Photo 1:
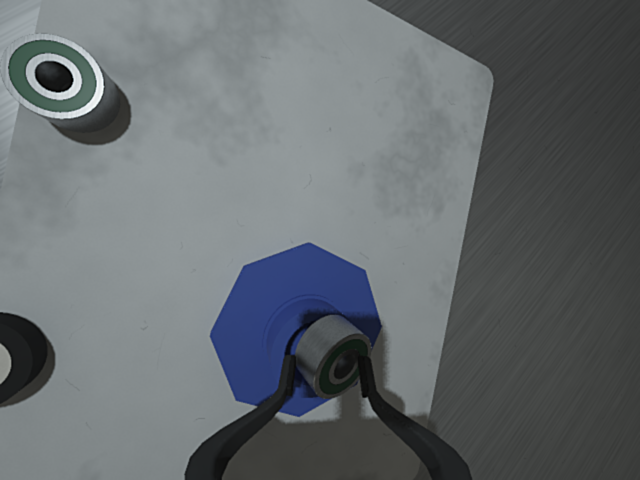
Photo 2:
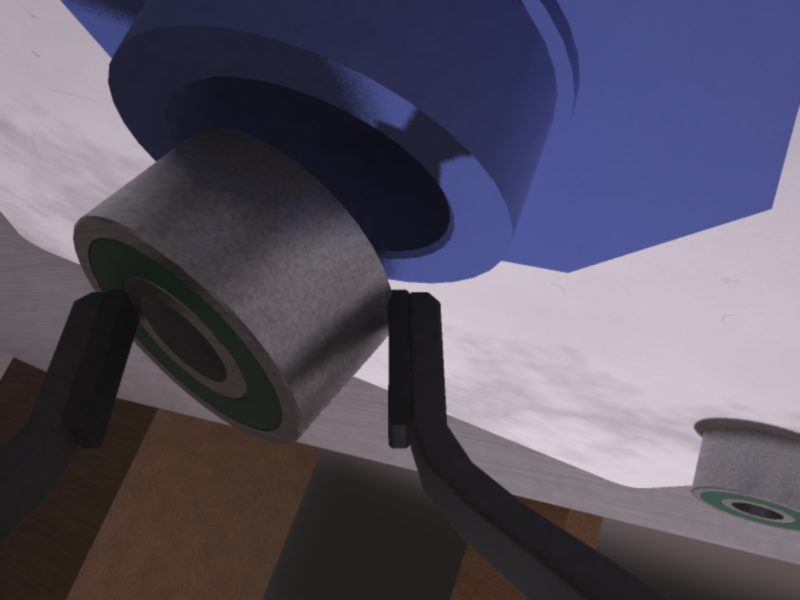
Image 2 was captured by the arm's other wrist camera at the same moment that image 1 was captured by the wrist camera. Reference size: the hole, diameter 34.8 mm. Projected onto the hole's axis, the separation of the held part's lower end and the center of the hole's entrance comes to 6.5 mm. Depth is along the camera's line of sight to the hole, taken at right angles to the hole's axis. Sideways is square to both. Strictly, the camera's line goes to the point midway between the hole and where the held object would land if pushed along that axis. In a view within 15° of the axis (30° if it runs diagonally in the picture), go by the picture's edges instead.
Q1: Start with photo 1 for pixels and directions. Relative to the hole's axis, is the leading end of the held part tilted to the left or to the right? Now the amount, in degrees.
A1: 6° left

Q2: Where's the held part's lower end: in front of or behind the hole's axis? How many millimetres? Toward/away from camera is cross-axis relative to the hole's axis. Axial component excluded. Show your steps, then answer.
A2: Photo 1: leading end at (323, 344), hole at (316, 352)
Photo 2: leading end at (283, 248), hole at (309, 181)
Let g be the gap along the axis, d the offset away from photo 1's camera, and s the offset to the right in photo 1
s ≈ 5.4 mm
In photo 1 it looks -1.0 mm out along the axis: 0.52 g + 0.85 d - 0.03 s = -1.0
In photo 2 it looks 8.9 mm out along the axis: 0.91 g - 0.26 d + 0.33 s = 8.9
Solving: g = 6.4 mm, d = -4.9 mm
So: 4.9 mm in front

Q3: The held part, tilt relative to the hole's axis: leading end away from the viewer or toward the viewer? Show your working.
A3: Leading end at (323, 344)
10 mm back along its center line: (335, 357)
If it were straight, that would be at (330, 353)
The difference has a component of 6.5 px away from the viewer
At about 1.83 px/mm, that's 6.5 / 1.83 = 3.6 mm
Its tail end leans asin(3.6 / 10) = 21° that way, so its leading end points toward the viewer
So: Toward

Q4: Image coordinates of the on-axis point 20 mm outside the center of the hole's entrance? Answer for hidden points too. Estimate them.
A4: (329, 372)

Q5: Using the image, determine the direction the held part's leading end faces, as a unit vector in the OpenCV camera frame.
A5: [-0.56, -0.29, 0.78]

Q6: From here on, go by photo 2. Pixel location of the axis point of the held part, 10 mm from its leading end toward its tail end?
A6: (227, 299)

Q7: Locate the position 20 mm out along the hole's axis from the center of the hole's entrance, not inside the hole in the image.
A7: (240, 332)

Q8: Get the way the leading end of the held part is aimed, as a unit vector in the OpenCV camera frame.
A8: [0.58, -0.64, 0.50]

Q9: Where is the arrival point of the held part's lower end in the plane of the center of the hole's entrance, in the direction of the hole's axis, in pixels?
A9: (302, 205)

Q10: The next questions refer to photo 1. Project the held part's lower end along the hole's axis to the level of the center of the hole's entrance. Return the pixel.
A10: (320, 339)

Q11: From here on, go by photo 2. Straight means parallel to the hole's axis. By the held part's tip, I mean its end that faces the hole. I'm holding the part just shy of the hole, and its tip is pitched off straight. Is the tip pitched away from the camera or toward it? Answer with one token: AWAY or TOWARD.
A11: AWAY
